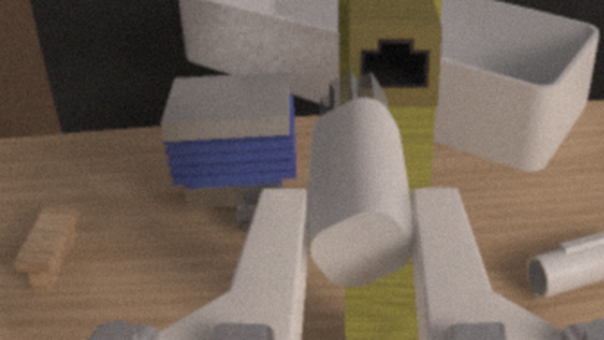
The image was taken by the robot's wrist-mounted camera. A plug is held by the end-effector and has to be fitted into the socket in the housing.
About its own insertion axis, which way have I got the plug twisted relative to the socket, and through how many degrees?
Counterclockwise, through 29 degrees.
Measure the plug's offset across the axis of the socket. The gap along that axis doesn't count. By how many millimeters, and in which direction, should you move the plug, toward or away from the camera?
4.4 mm toward the camera
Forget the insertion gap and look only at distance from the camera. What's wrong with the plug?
Too far from the camera.
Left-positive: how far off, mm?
8.7 mm
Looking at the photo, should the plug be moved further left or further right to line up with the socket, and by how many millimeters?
Further right, 8.7 mm
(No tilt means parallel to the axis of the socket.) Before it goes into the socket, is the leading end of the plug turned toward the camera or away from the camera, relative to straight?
away
